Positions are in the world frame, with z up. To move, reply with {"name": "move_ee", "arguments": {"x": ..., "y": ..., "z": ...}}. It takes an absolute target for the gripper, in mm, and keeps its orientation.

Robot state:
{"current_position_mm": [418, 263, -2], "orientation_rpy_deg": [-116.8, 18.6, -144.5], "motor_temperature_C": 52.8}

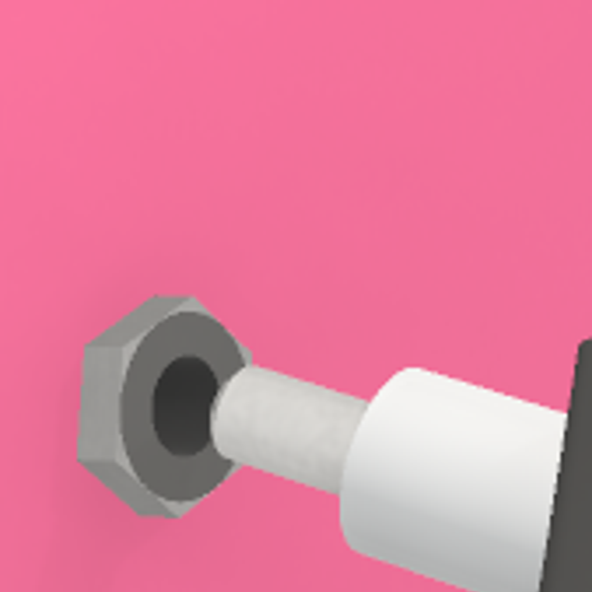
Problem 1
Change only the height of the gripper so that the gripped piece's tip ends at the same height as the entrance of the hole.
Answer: {"name": "move_ee", "arguments": {"x": 418, "y": 263, "z": -5}}
